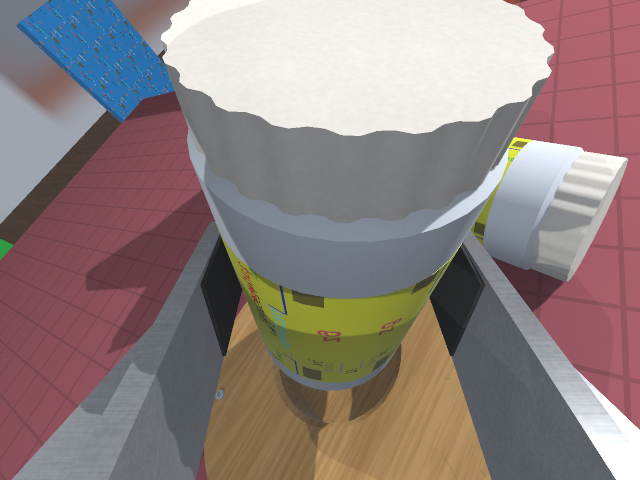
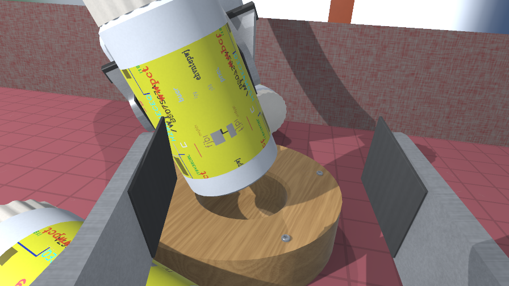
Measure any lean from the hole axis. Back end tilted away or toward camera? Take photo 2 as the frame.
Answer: toward
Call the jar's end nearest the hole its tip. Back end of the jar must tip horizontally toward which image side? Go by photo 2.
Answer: Right
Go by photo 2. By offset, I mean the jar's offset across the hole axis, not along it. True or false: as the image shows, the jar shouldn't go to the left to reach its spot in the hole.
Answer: True
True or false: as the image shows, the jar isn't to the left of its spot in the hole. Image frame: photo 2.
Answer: False
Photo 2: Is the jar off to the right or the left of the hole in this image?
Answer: The left
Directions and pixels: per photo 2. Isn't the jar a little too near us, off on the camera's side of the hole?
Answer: Yes
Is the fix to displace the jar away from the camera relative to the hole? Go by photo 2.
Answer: Yes
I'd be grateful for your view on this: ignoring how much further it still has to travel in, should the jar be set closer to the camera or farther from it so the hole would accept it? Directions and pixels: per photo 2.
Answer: farther
